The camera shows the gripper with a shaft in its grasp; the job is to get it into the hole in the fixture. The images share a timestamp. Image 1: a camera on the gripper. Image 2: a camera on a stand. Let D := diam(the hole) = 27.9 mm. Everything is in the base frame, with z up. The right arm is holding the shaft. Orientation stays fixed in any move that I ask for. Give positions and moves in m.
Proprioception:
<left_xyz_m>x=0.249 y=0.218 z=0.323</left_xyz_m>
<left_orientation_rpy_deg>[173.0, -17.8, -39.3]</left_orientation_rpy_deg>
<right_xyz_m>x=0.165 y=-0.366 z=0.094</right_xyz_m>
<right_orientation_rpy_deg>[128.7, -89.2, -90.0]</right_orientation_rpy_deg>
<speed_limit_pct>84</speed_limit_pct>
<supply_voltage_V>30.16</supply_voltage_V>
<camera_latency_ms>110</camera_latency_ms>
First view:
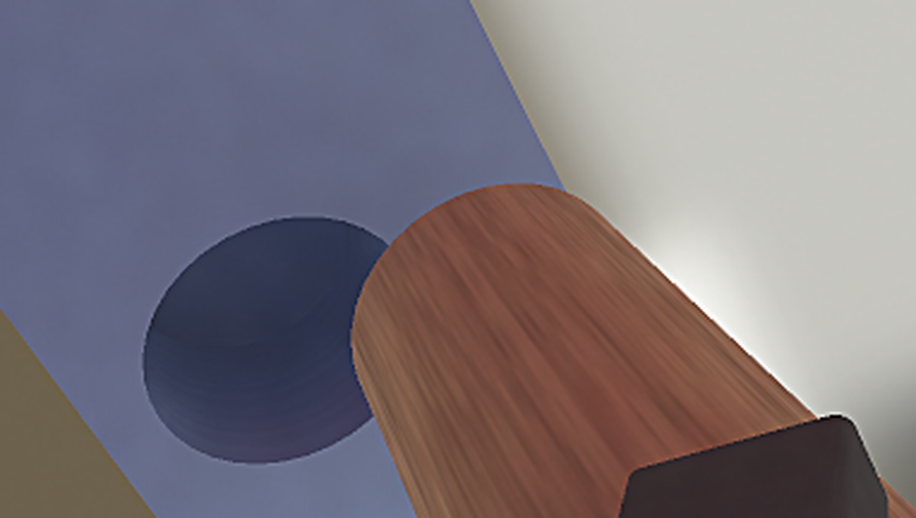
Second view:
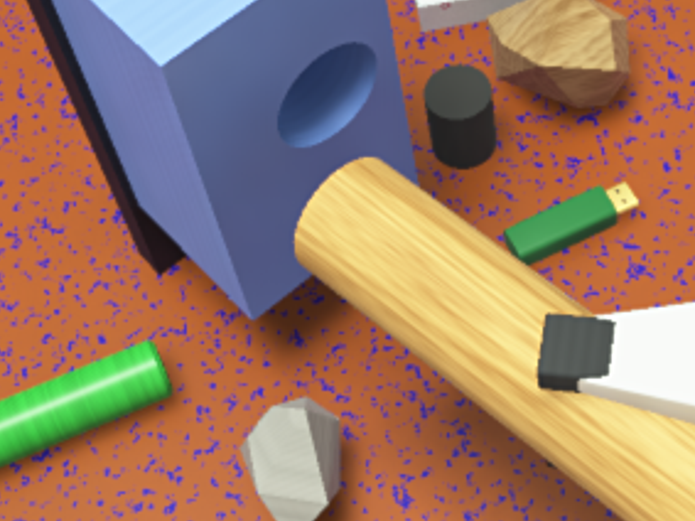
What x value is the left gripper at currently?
0.249 m
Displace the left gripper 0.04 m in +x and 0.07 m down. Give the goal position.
x=0.289 y=0.218 z=0.253
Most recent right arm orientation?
[128.7, -89.2, -90.0]
